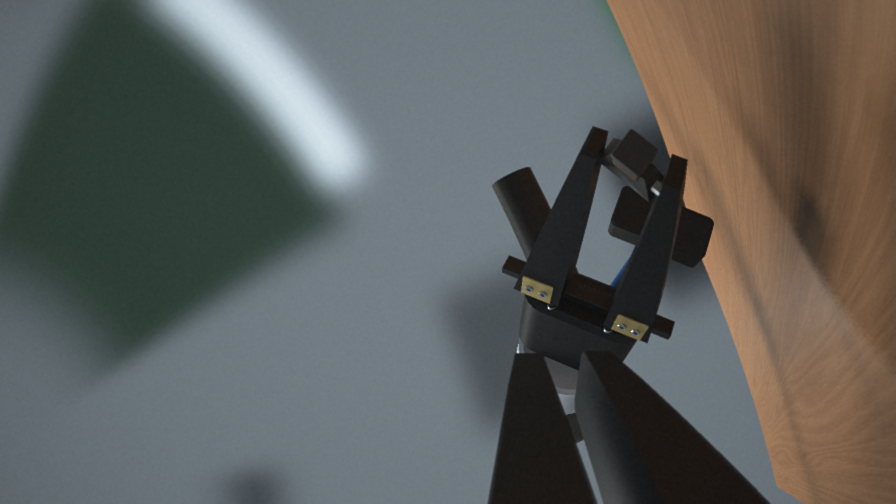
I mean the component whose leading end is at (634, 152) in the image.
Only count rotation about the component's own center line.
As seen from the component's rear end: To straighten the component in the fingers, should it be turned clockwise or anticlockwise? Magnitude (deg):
19 deg clockwise
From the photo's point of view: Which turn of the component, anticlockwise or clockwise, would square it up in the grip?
Anticlockwise
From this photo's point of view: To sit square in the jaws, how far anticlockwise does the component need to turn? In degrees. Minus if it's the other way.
19
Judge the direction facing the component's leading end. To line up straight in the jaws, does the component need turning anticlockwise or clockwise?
Anticlockwise
